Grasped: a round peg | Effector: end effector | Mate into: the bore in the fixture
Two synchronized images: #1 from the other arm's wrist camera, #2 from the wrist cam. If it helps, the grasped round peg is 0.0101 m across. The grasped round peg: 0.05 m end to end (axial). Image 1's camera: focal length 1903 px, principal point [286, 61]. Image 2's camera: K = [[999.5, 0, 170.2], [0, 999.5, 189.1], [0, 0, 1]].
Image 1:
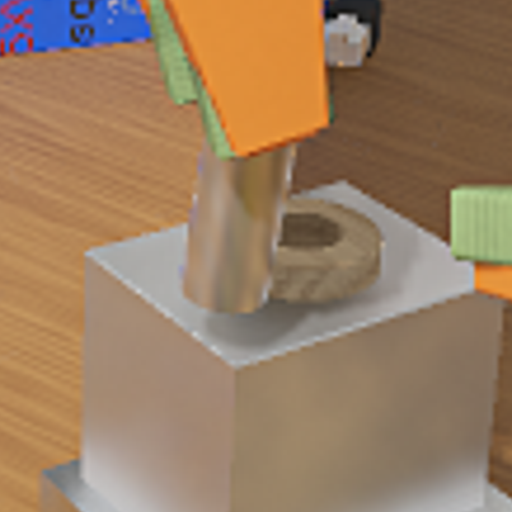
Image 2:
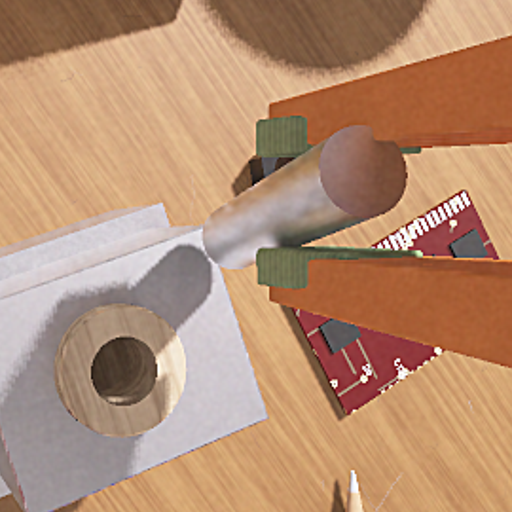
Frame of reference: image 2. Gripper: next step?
Tilt the round peg's rear end 7° down in the image and 6° farther from the camera, pivoting on its tip. Move the round peg 22.9 mm down in the image and 12.4 mm closer to the camera. Then slide it straight in.
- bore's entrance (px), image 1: [302, 230]
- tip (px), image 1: [223, 287]
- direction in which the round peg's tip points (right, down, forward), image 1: [-0.17, 0.88, 0.44]
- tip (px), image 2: [233, 237]
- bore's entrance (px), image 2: [124, 371]
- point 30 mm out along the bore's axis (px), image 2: [186, 399]
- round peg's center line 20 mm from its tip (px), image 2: [275, 216]
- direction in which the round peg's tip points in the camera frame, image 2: [-0.22, 0.19, 0.96]
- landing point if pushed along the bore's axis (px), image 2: [223, 237]
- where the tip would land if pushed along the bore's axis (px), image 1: [222, 322]
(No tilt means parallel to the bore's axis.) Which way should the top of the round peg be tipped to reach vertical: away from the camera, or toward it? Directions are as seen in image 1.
away
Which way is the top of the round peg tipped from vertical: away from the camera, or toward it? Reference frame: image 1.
toward
